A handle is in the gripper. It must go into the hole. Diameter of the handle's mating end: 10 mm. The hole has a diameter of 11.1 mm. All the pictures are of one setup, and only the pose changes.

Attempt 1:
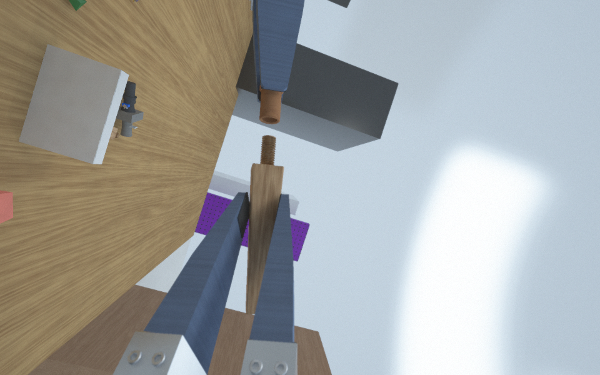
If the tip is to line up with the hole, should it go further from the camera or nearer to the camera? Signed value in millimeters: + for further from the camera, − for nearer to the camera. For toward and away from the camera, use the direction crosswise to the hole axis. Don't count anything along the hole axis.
15
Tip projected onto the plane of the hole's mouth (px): [270, 112]

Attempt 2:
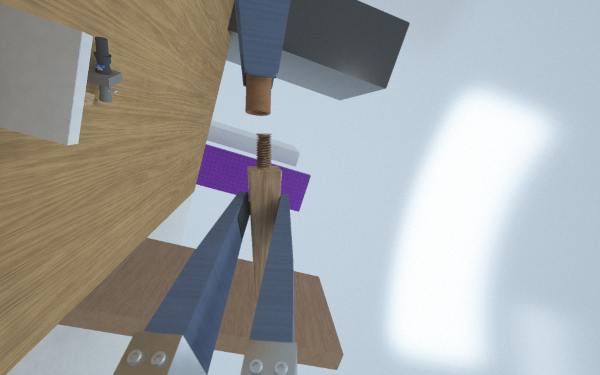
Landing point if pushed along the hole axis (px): [264, 113]

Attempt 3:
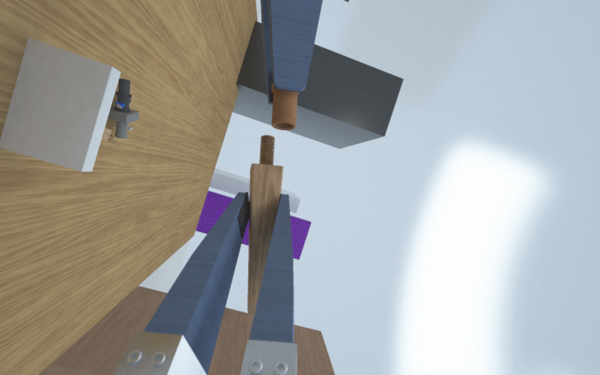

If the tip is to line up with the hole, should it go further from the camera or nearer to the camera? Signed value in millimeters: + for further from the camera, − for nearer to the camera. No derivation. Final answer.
-17
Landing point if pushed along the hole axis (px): [268, 133]

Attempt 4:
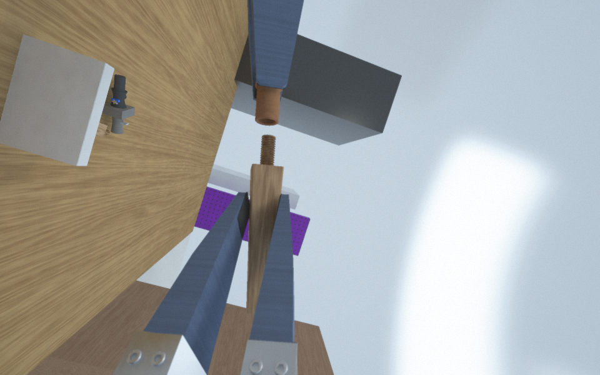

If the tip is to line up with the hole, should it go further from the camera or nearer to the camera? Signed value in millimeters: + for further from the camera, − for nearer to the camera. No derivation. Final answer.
-8
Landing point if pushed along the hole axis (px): [269, 126]

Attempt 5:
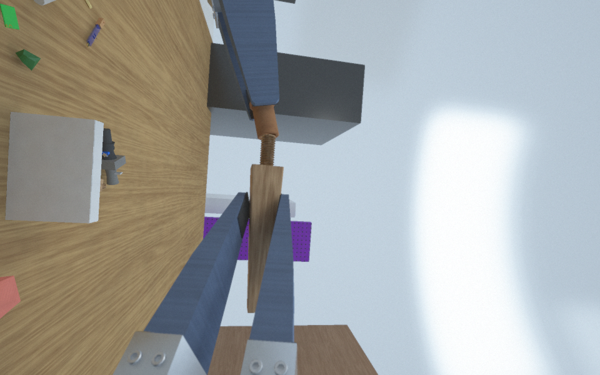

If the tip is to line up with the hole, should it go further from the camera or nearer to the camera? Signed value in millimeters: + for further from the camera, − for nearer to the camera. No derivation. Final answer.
10
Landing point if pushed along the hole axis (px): [267, 131]

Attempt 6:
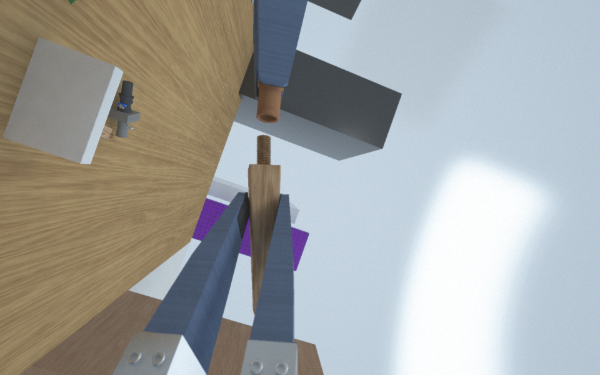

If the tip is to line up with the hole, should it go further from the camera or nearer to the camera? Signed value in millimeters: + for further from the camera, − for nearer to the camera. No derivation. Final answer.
-3
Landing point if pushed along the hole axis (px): [265, 120]

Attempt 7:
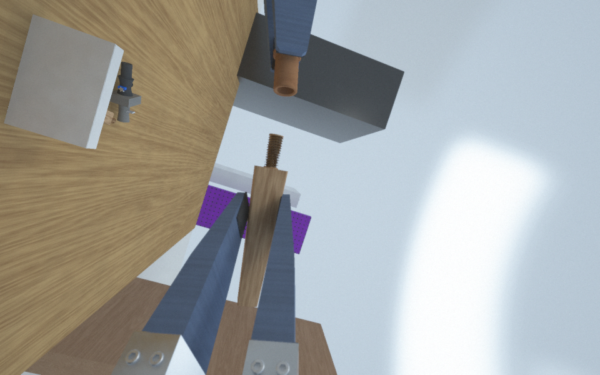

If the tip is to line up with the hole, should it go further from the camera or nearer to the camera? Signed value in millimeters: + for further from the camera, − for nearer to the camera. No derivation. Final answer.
-5
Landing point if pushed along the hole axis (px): [278, 94]

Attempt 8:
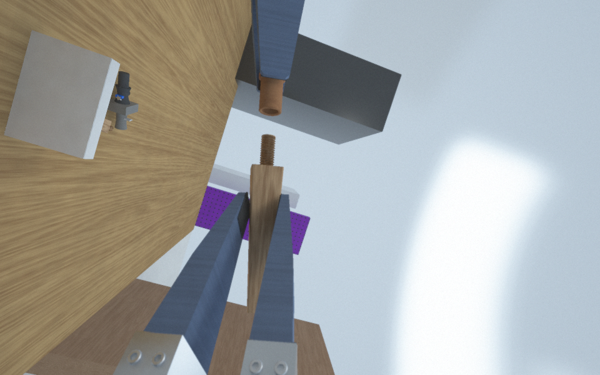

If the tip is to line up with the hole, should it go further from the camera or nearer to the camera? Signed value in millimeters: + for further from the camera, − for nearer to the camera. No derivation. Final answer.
0
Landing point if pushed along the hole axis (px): [270, 112]
